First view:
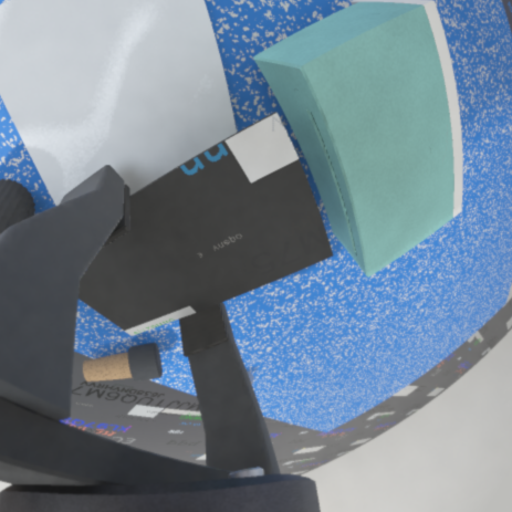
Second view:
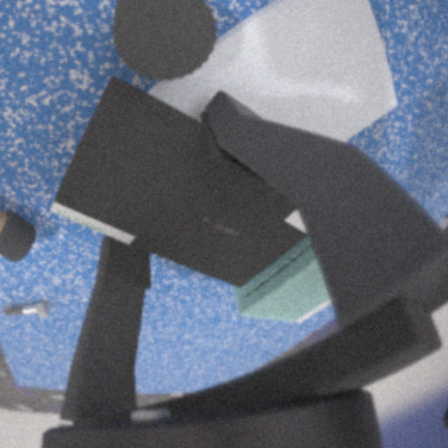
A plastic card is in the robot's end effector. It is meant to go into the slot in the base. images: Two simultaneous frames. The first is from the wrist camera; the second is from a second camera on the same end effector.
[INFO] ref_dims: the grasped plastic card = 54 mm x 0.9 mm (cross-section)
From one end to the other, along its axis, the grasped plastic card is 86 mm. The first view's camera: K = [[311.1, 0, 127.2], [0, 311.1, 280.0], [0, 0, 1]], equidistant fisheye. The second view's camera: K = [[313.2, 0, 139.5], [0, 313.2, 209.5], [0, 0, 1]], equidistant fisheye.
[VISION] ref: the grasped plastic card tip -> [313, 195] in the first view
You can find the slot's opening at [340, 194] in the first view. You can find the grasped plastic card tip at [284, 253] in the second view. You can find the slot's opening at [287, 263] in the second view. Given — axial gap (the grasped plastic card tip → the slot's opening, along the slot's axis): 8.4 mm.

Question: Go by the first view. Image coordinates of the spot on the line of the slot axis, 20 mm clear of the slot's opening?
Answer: [285, 228]

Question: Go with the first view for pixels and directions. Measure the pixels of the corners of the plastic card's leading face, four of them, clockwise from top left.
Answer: [278, 116], [279, 117], [332, 253], [331, 251]

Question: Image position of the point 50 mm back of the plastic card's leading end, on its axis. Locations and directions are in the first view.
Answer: [165, 266]

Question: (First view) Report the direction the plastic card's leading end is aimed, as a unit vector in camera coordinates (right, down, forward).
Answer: [0.77, -0.37, -0.52]

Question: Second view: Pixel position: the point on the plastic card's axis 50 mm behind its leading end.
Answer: [178, 201]

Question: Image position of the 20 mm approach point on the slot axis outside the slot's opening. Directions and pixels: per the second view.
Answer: [255, 254]

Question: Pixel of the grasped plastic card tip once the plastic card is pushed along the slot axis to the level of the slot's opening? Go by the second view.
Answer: [296, 257]

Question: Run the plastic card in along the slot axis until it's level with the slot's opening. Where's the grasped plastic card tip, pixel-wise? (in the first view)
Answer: [336, 180]

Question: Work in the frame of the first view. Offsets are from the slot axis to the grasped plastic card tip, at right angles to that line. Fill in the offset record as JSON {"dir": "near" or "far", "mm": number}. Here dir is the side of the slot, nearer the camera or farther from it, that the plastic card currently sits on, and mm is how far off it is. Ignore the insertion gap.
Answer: {"dir": "near", "mm": 4.1}

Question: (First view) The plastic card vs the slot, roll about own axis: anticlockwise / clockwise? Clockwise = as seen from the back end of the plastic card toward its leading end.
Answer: Clockwise

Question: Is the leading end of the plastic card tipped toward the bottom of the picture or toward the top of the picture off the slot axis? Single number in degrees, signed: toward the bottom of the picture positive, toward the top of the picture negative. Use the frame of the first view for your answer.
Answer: 6

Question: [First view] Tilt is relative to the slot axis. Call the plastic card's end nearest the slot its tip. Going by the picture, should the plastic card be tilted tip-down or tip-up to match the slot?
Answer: tip-up

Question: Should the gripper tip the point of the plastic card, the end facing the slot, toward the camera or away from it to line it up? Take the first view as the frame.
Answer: Away from it

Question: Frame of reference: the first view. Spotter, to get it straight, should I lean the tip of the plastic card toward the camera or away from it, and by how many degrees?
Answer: Away from the camera, 6°
